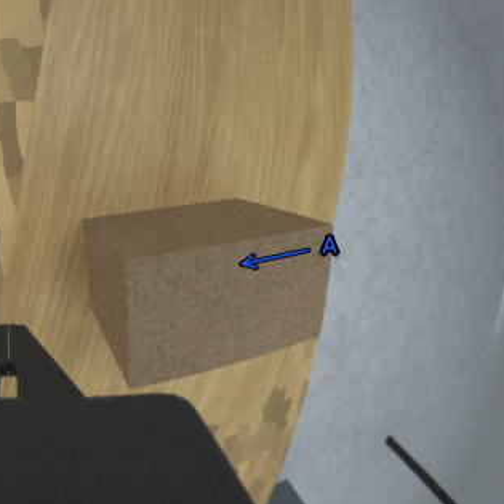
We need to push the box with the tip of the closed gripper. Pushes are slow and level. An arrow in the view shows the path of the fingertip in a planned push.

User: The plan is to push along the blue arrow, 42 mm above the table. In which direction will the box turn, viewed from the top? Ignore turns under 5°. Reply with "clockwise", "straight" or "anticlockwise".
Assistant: straight
